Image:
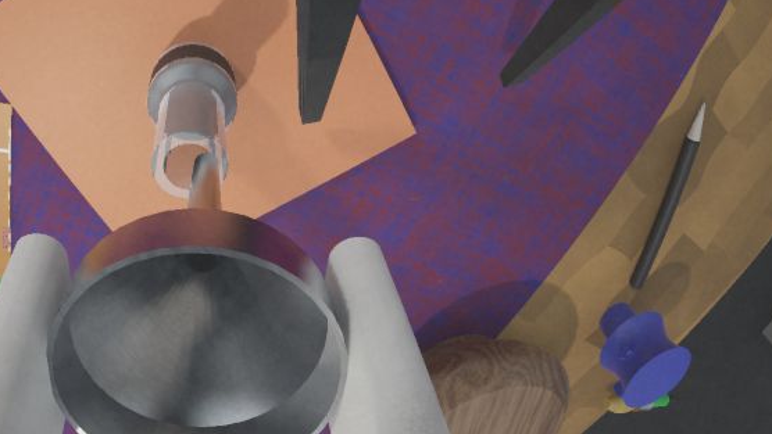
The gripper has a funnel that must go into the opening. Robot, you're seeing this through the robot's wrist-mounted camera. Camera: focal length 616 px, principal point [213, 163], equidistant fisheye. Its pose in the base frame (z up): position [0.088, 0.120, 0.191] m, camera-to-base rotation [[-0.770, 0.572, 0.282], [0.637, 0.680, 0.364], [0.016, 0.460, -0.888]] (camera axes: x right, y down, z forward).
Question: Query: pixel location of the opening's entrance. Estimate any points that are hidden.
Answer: [189, 166]

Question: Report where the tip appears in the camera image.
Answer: [206, 164]

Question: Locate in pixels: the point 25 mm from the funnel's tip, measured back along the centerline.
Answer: [204, 206]

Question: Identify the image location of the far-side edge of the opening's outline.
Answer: [189, 189]

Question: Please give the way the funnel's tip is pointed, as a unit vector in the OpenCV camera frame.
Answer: [0.00, -0.32, 0.95]

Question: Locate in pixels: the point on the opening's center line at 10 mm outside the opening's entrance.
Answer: [188, 188]

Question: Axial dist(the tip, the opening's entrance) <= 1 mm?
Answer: Yes

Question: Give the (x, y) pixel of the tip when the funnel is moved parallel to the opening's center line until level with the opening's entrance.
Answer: [206, 162]

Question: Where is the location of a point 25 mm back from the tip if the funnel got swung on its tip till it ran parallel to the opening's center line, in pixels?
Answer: [207, 223]

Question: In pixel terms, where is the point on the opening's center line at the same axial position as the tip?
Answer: [189, 168]

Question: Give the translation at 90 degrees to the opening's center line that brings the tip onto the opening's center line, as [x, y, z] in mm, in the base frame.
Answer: [3.7, -1.7, 0.0]

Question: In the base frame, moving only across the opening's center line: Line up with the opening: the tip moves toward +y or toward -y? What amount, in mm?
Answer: 1.7 mm -y

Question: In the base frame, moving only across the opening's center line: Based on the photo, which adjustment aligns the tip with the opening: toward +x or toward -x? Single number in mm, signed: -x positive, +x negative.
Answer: -3.7

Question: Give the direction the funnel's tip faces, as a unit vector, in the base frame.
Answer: [0.08, 0.13, -0.99]

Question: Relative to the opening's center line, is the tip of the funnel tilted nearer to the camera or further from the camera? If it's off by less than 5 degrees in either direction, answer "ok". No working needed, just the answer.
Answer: Further

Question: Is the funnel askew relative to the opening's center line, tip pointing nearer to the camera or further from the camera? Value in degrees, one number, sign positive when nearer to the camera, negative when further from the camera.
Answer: -8.4

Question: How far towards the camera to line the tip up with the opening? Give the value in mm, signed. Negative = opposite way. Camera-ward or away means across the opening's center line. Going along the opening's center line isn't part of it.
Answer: -1.2

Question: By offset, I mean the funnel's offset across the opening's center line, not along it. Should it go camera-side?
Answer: No.

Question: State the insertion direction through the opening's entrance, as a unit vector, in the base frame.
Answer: [0.00, 0.00, -1.00]
